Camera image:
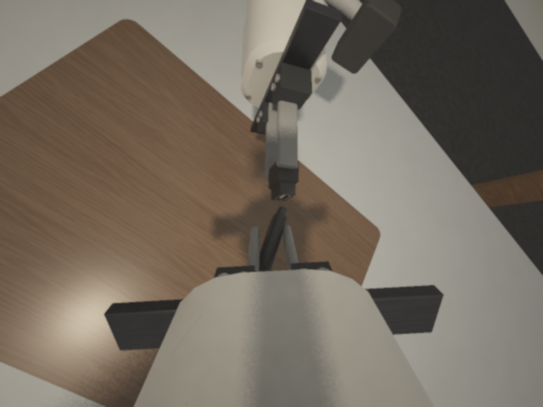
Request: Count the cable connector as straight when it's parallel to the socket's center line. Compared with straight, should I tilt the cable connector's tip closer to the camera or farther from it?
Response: Closer to the camera.

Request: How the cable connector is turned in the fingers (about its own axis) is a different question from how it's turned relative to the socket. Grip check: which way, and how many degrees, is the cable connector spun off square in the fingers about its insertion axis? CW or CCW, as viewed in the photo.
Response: CW 14°

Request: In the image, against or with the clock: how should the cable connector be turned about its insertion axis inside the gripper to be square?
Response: against the clock

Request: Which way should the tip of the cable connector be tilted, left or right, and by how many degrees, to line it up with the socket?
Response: Left, 16 degrees
